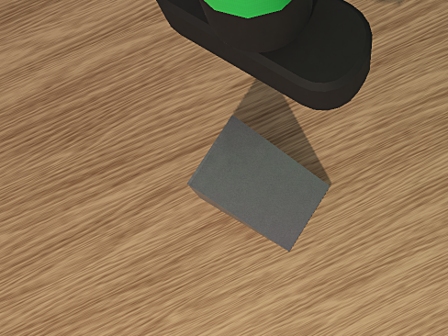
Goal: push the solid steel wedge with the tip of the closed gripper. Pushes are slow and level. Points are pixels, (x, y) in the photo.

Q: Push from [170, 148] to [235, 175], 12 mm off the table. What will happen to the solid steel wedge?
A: It slides along with almost no turn.
